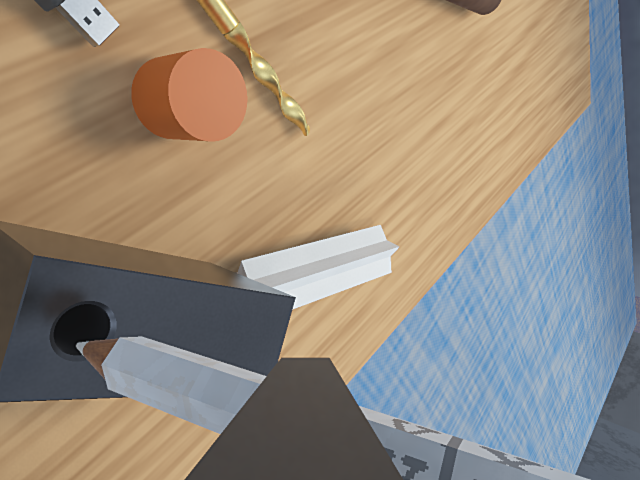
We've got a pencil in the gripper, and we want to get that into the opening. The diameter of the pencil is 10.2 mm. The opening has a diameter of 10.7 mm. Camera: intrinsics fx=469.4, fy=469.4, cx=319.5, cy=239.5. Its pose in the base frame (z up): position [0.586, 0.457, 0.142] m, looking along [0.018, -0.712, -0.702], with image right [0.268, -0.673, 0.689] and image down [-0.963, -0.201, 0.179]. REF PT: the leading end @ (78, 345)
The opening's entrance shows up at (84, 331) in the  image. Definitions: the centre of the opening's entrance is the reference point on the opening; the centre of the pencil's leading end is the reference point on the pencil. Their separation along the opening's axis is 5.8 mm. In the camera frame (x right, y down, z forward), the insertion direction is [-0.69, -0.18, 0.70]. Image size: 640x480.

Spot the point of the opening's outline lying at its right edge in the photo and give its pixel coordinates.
(111, 323)

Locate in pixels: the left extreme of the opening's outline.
(55, 339)

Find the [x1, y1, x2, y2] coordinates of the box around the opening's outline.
[55, 305, 111, 356]

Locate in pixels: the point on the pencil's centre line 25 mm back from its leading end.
(180, 381)

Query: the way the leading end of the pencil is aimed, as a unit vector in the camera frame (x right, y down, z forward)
[-0.89, -0.14, 0.43]

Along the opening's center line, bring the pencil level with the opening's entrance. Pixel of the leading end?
(68, 335)

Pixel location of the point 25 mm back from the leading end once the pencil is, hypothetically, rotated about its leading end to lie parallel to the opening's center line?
(133, 401)

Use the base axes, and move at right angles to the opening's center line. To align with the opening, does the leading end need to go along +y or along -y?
-y

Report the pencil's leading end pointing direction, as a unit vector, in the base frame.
[-0.09, 0.33, -0.94]

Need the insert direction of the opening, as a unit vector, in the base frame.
[0.00, 0.00, -1.00]

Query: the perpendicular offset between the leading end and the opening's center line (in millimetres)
2.9
